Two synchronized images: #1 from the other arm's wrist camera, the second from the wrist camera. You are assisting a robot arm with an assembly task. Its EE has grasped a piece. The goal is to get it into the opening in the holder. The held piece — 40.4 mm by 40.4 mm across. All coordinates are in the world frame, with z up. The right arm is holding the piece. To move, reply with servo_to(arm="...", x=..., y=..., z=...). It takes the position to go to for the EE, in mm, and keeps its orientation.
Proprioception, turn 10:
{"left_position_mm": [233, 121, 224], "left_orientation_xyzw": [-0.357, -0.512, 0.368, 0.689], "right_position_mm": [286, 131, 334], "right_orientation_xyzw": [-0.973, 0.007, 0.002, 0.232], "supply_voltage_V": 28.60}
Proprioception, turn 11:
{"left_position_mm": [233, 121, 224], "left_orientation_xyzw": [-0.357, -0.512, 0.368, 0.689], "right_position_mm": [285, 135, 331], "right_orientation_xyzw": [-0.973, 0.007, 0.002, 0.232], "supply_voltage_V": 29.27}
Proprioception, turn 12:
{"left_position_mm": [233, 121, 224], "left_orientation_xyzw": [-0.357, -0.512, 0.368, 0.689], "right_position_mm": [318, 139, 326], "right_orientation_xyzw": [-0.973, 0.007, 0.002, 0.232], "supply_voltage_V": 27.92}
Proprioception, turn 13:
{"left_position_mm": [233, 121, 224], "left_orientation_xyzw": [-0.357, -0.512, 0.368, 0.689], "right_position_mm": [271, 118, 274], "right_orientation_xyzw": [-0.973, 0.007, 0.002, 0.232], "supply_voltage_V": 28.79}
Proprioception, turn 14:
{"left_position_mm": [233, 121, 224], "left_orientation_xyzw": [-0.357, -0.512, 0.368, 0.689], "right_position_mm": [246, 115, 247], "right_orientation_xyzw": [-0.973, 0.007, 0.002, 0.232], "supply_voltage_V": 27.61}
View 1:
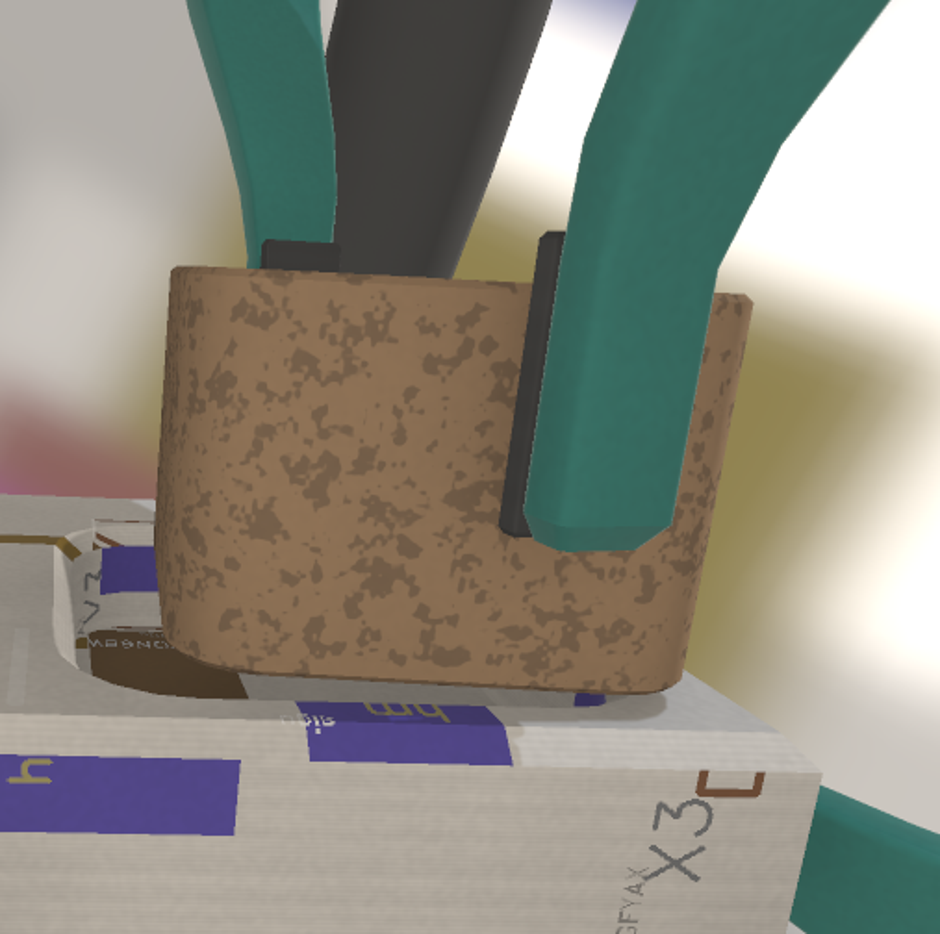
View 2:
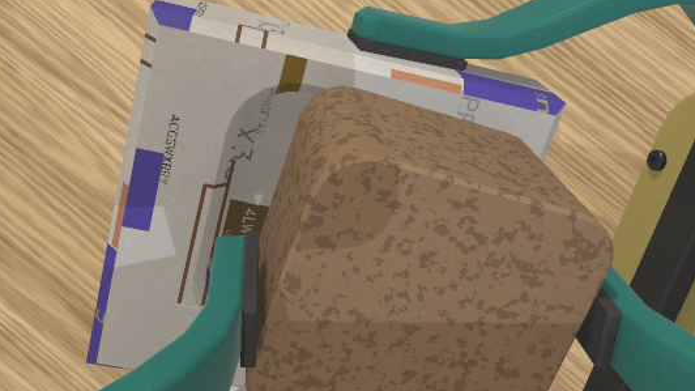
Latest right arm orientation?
[-0.973, 0.007, 0.002, 0.232]
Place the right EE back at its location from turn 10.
servo_to(arm="right", x=286, y=131, z=334)
